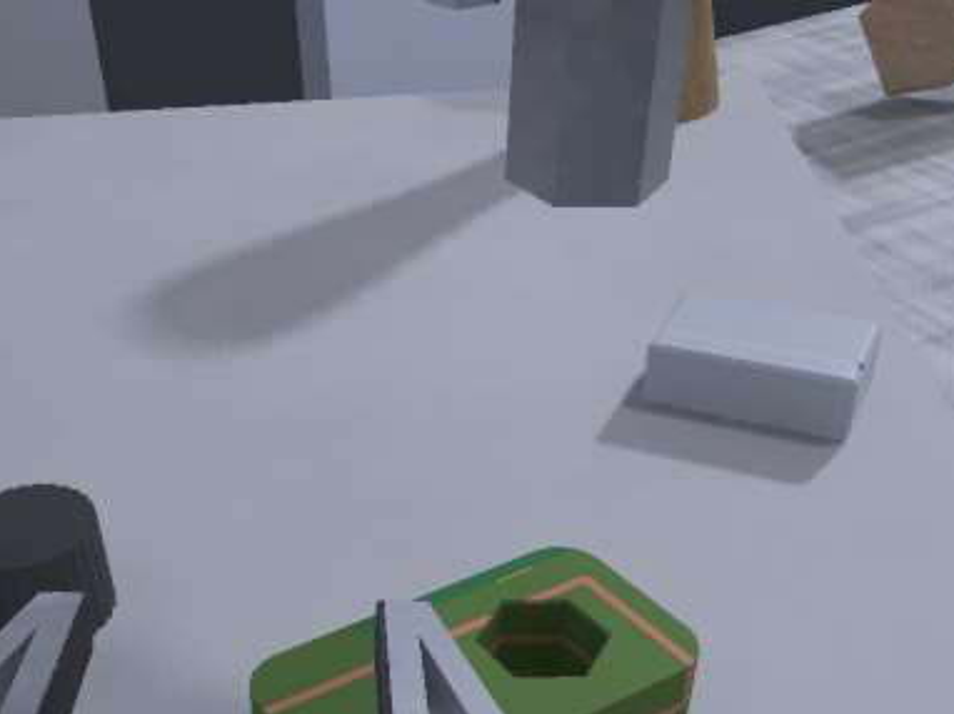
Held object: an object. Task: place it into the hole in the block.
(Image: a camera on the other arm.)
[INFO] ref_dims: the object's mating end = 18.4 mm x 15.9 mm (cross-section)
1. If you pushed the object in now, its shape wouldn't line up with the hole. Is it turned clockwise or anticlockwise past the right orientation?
It's turned clockwise past it.
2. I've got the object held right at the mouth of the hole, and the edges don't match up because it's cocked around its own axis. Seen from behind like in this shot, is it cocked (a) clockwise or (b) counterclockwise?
a
